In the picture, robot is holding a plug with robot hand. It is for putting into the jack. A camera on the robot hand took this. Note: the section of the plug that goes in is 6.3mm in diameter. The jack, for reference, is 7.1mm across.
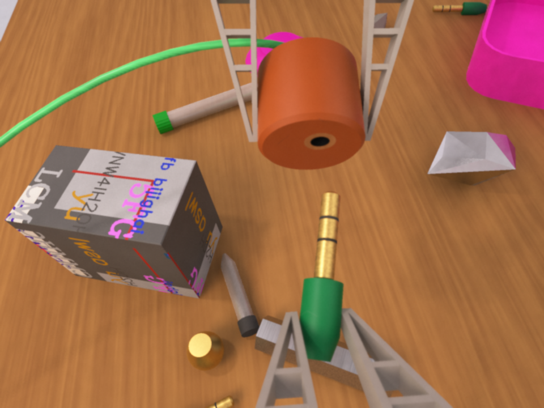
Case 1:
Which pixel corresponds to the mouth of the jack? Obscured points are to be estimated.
(320, 141)
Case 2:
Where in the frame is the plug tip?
(331, 193)
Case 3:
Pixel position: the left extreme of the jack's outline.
(310, 142)
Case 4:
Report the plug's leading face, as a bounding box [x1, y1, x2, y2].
[324, 191, 337, 196]
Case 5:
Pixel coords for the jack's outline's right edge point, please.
(329, 140)
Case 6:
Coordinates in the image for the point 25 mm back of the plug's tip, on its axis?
(324, 266)
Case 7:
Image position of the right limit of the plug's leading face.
(337, 194)
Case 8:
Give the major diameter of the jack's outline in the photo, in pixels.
20
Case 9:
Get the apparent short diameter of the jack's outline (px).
10
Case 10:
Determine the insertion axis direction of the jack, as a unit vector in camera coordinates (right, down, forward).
[-0.02, -0.93, 0.37]
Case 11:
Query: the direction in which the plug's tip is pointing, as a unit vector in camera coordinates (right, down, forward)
[0.14, -0.92, 0.36]
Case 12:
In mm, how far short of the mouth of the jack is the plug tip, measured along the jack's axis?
21.3 mm
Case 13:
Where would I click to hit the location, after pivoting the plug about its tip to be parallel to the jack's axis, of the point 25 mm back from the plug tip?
(337, 266)
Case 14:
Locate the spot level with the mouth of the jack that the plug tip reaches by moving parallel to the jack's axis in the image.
(326, 139)
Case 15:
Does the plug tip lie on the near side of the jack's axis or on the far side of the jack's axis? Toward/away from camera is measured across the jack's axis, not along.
near side
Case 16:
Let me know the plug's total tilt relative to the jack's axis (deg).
9
